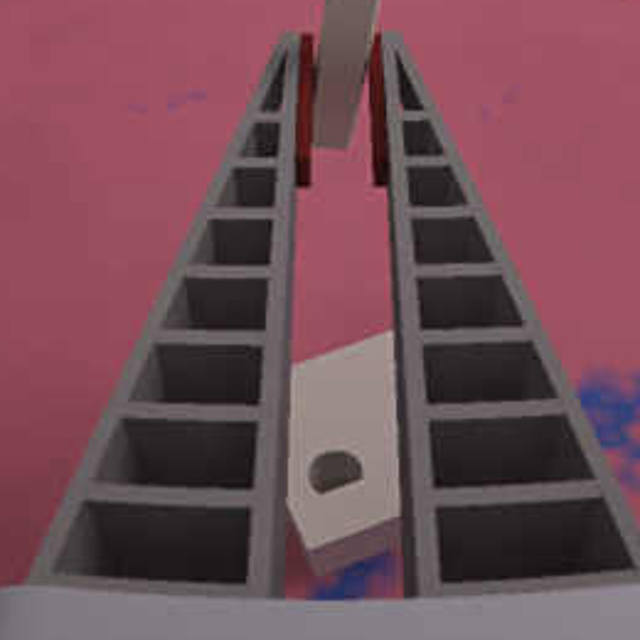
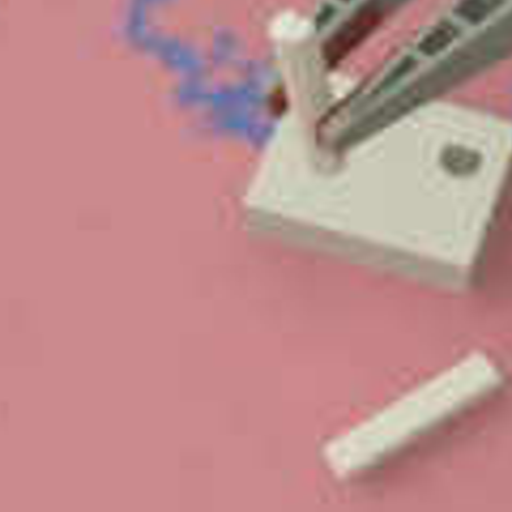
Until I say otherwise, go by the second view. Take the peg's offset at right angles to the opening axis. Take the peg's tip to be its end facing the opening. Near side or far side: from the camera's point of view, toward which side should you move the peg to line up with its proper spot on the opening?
Far side
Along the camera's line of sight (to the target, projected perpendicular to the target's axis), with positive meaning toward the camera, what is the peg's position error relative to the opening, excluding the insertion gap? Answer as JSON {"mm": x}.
{"mm": 31.6}
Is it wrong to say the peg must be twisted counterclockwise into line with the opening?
No
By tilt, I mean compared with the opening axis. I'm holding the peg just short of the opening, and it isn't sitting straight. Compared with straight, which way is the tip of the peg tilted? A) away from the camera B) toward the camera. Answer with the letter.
B
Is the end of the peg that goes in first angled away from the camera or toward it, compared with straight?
toward
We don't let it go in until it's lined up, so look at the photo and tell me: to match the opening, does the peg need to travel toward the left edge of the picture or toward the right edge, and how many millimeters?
Toward the right edge, 28.9 mm
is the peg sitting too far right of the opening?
no
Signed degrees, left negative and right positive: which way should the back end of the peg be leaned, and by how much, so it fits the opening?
+9.2°
